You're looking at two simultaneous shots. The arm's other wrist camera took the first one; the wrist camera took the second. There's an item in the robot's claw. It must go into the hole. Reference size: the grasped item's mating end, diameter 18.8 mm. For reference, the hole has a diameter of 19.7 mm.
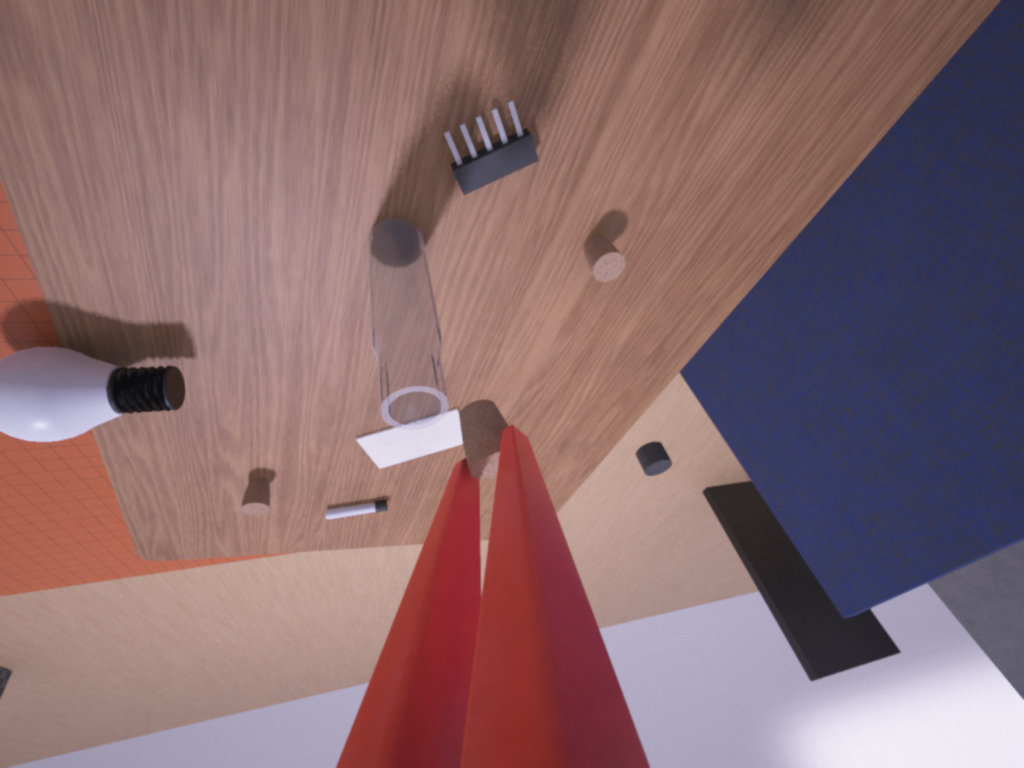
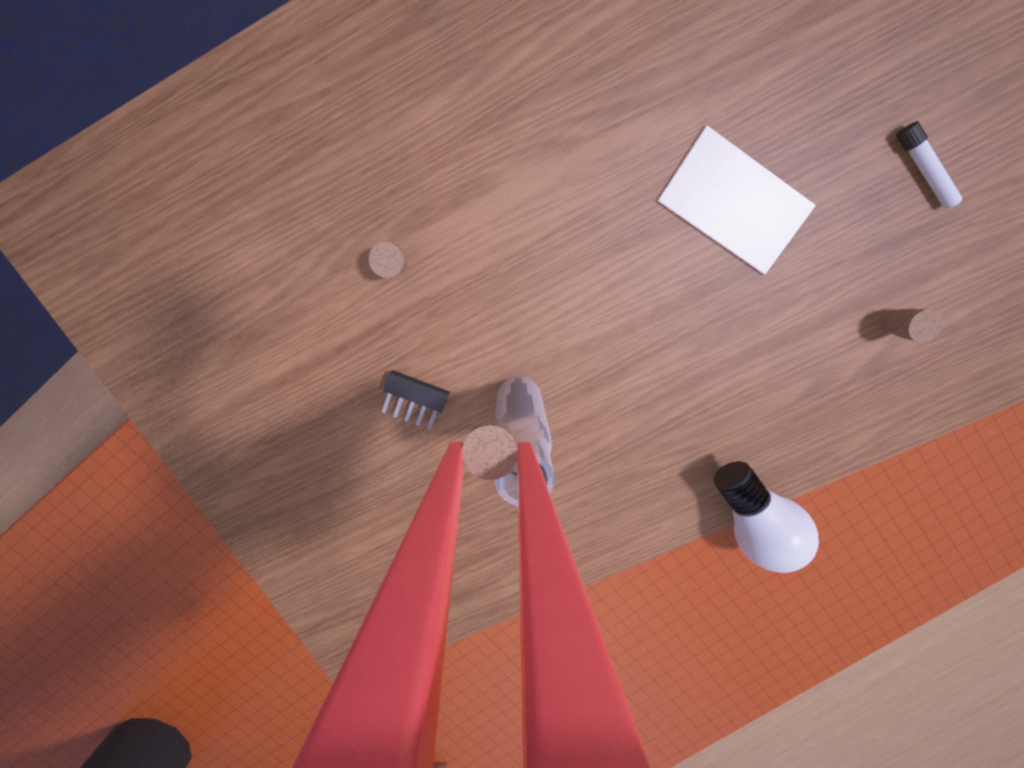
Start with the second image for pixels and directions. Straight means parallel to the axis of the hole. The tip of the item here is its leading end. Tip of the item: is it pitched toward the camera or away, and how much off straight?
Away, 9°
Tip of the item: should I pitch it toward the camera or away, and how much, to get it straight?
Toward, 9°
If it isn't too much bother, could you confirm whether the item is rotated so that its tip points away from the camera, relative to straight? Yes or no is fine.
Yes
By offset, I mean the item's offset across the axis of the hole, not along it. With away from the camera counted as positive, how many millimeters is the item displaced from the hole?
-20 mm
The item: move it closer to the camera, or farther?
Farther
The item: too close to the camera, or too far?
Too close
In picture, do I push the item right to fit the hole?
Yes
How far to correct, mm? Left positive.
-13 mm
